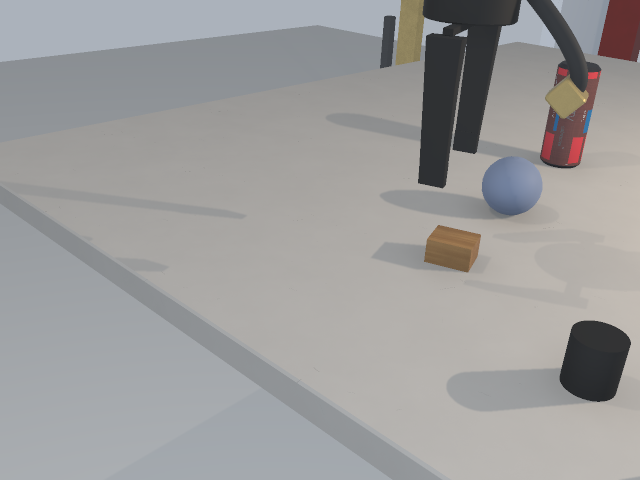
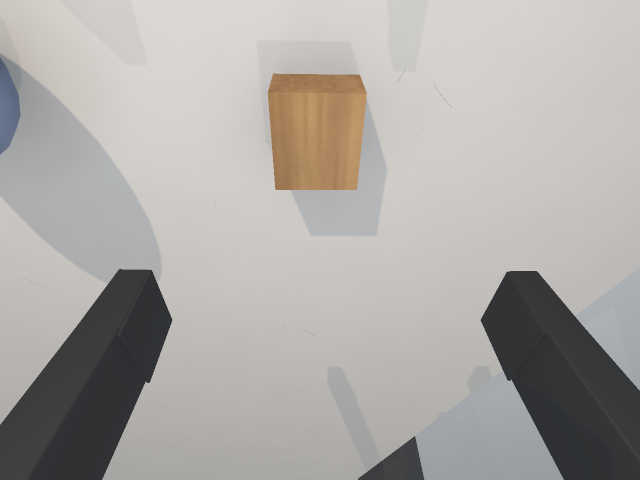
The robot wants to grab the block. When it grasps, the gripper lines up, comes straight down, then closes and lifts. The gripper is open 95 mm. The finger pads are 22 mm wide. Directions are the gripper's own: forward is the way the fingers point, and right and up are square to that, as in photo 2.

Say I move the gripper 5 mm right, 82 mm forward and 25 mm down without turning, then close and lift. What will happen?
The fingers miss it, and close on air.

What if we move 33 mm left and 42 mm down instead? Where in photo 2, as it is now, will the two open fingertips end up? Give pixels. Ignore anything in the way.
(102, 370) and (365, 369)
